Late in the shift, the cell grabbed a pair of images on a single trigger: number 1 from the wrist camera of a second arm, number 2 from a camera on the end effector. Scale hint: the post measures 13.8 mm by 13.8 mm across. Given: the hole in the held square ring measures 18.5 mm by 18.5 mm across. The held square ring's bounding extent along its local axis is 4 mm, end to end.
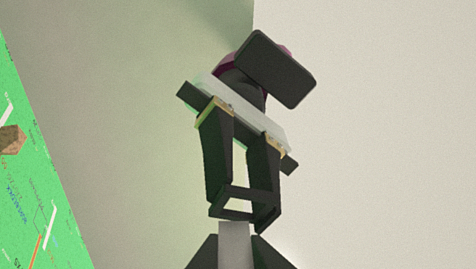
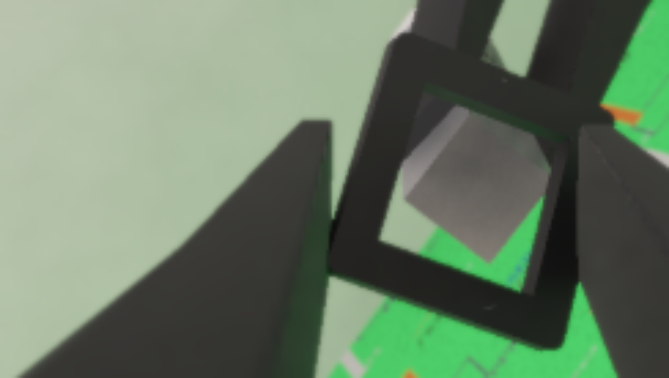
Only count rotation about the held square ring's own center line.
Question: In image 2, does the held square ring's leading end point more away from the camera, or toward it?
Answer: Away
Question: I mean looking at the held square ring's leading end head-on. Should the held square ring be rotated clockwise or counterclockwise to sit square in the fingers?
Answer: Clockwise
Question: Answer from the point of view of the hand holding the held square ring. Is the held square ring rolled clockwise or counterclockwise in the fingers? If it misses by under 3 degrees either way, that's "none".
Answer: Clockwise
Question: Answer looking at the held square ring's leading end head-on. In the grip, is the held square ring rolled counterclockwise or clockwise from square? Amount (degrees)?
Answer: 16 degrees counterclockwise
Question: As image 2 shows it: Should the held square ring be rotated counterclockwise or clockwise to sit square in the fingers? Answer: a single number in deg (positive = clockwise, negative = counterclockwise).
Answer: -16
